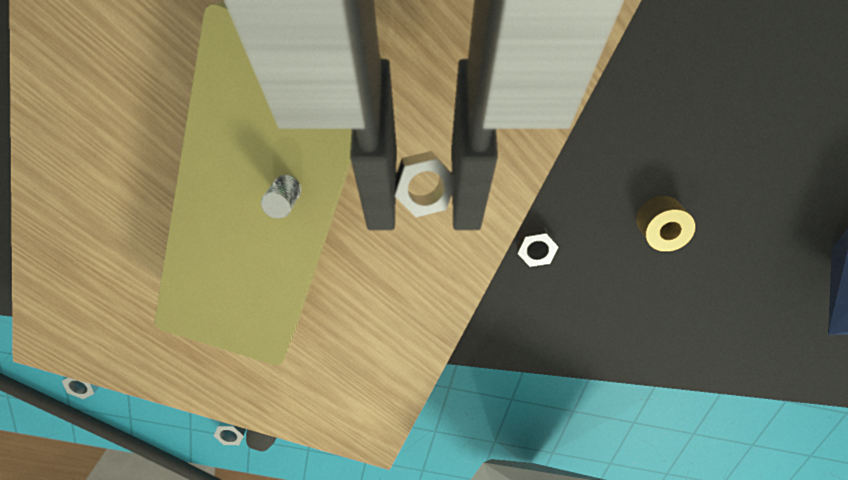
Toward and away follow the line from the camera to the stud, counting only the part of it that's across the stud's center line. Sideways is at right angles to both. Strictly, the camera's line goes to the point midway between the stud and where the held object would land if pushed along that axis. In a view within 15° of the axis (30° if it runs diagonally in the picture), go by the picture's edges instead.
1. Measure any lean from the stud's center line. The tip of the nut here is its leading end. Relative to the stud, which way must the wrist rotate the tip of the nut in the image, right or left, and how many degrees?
Right, 10 degrees

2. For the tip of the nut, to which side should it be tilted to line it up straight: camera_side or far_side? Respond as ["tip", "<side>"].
["tip", "camera_side"]

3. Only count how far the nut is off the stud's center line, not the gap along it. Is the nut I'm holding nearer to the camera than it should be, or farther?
It's nearer than it should be.

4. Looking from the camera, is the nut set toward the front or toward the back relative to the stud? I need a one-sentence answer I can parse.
It is set toward the front.

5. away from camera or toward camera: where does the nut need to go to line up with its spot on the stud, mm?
away from camera, 25 mm

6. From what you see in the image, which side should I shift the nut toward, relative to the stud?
The left

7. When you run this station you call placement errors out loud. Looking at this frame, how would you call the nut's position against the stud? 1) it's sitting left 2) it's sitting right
2

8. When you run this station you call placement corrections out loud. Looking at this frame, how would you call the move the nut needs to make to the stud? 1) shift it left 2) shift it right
1
